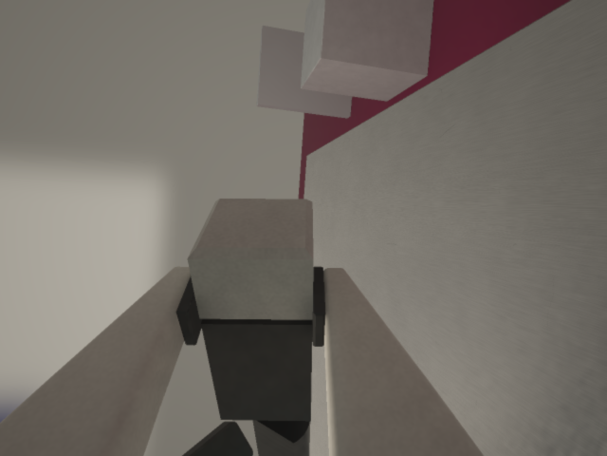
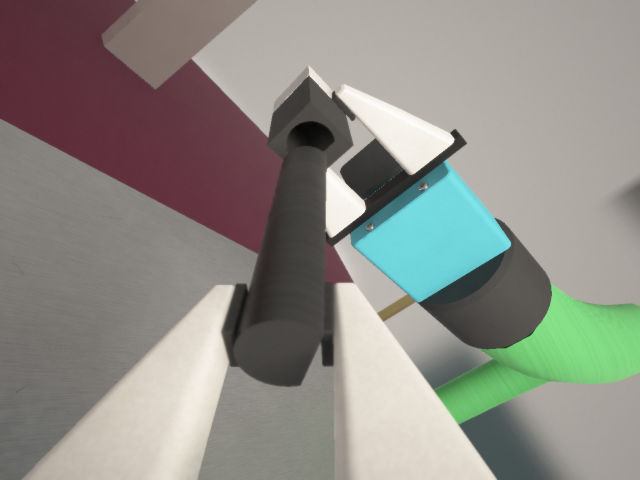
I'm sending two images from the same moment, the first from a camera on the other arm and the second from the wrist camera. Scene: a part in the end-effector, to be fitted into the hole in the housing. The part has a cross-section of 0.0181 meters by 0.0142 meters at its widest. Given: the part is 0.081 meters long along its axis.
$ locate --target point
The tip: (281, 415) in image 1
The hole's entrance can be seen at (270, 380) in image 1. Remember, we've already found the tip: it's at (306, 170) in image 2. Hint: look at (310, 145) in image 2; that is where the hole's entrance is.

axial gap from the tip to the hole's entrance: 15.9 mm
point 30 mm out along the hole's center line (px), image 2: (312, 184)

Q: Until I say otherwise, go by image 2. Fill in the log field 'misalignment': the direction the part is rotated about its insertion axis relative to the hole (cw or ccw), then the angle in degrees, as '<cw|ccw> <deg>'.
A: ccw 29

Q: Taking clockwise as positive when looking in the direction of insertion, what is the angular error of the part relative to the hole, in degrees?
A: -29°
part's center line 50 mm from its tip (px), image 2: (296, 253)
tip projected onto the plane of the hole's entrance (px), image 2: (306, 151)

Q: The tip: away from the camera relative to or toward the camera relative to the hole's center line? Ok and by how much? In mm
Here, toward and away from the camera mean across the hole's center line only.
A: away, 2.4 mm

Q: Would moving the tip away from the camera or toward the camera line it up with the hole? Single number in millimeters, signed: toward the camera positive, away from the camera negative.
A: 2.4

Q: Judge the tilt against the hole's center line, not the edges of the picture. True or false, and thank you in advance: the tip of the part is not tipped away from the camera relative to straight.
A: False

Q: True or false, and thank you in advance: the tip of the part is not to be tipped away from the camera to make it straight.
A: True

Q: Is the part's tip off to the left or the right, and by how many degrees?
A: The right, 3°

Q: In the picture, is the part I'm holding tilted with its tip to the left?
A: No

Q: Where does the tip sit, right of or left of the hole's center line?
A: left

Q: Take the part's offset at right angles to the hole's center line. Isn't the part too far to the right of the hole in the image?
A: No
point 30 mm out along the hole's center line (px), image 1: (274, 438)
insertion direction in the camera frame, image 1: [0.00, -0.86, -0.52]
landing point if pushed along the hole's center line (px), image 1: (279, 382)
